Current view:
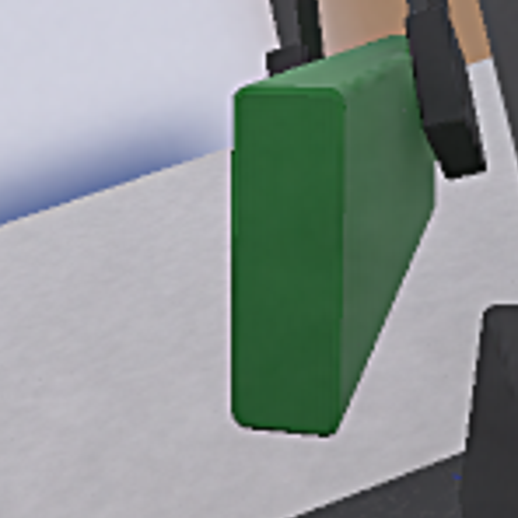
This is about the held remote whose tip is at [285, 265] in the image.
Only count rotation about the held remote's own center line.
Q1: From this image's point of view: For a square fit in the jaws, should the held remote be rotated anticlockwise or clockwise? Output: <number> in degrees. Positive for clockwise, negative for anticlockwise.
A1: -15
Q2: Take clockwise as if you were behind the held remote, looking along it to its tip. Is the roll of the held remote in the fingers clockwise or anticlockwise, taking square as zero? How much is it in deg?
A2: Anticlockwise, 15 deg
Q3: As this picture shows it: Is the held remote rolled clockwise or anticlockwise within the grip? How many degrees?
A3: Clockwise, 15 deg
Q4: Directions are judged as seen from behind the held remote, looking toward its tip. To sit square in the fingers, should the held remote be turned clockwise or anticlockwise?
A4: Clockwise
